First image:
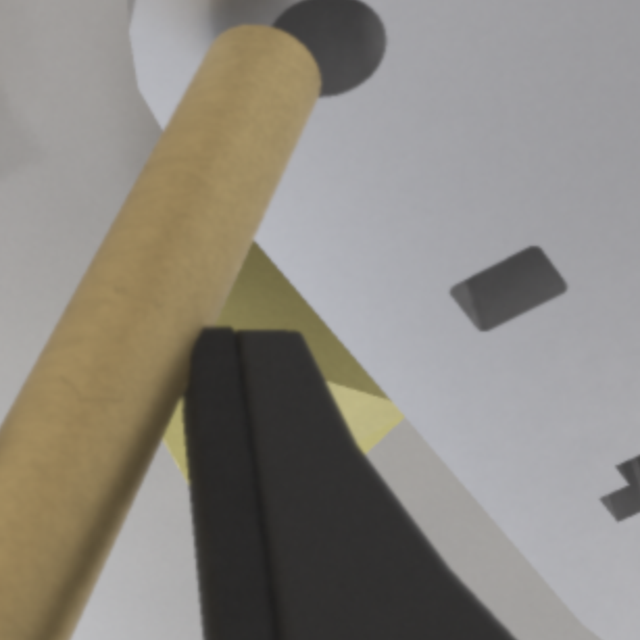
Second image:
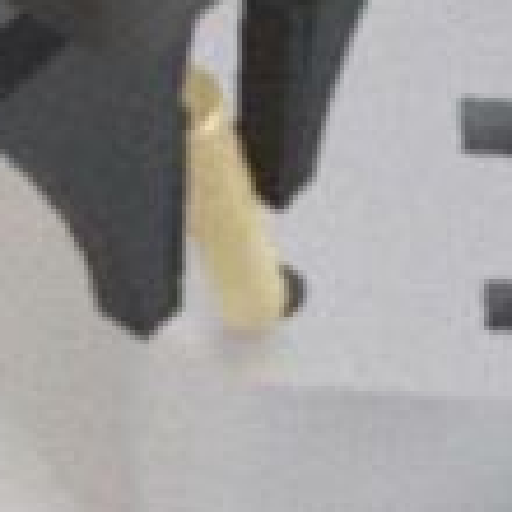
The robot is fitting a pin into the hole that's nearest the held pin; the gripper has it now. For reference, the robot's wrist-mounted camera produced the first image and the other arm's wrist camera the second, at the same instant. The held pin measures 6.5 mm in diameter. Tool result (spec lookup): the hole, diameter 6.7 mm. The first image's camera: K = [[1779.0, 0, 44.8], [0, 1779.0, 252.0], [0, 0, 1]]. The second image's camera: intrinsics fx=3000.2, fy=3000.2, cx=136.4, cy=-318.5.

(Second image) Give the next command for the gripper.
Tilt the pin's back end 9° right and 20° to the far side, pivoting on its tip. Move the pin 2 mm right and 3 mm to the far side. Then push it straight in.
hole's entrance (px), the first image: [325, 46]
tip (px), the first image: [263, 72]
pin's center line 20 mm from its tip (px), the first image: [143, 310]
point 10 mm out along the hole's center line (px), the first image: [349, 152]
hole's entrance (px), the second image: [272, 290]
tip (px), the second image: [250, 297]
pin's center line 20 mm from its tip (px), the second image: [222, 217]
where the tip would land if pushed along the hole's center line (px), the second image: [248, 314]
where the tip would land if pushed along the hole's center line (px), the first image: [259, 47]

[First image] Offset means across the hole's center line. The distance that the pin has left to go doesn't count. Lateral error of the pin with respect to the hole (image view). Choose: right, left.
Left
